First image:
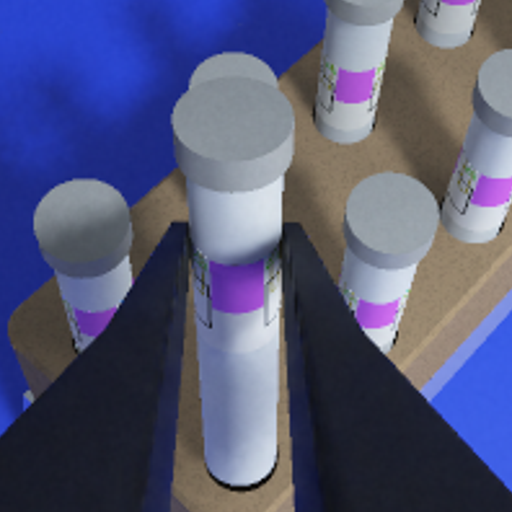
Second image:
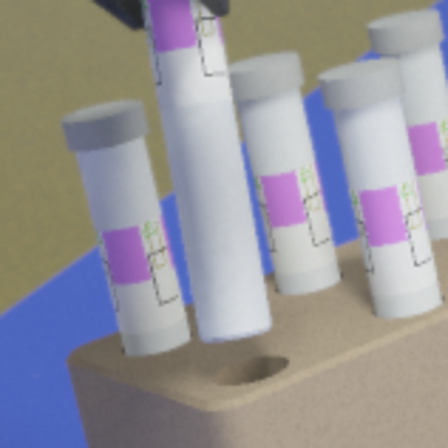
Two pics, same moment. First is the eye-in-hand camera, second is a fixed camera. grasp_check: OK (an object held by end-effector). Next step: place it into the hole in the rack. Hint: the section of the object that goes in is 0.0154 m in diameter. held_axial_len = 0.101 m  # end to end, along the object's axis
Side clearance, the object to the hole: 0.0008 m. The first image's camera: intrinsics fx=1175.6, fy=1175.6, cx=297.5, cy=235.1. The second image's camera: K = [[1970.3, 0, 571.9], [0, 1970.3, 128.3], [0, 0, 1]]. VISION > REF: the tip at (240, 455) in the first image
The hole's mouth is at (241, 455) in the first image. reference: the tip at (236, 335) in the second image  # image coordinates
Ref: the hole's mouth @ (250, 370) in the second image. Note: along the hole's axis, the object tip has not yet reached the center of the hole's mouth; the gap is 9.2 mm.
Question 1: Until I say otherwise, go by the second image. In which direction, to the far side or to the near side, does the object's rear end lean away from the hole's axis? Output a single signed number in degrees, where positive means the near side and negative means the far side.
-12
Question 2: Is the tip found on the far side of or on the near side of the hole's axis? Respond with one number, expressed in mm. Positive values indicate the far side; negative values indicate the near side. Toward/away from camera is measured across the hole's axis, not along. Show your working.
The second image: tip at (236, 335), hole at (250, 370)
The first image: tip at (240, 455), hole at (241, 455)
Let g be the gap along the axis, d the offset away from the second image's camera, and s the offset to the right in the second image
s ≈ -1.3 mm
In the second image it looks 7.9 mm out along the axis: 0.95 g + 0.31 d = 7.9
In the first image it looks -0.1 mm out along the axis: 0.3 g + 0.89 d + 0.35 s = -0.1
Solving: g = 9.2 mm, d = -2.7 mm
Final answer: -2.7
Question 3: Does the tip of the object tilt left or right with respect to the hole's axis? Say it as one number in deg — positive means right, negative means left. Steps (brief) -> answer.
Tip at (236, 335)
50 mm back along its center line: (196, 106)
If it were straight, that would be at (184, 112)
The difference has a component of 12.8 px right
At about 4.8 px/mm, that's 12.8 / 4.8 = 2.7 mm
Its rear end leans asin(2.7 / 50) = 3° that way, so its tip points left
Final answer: -3
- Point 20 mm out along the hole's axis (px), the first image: (242, 426)
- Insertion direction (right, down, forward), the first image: [-0.05, 0.47, 0.88]
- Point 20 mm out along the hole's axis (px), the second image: (230, 284)
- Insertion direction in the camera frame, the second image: [0.18, 0.96, 0.22]
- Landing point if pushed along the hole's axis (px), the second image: (245, 375)
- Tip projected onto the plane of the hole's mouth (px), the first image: (240, 468)
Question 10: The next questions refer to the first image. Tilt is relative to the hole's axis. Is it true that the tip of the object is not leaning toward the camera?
No
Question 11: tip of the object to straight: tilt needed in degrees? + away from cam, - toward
+12°
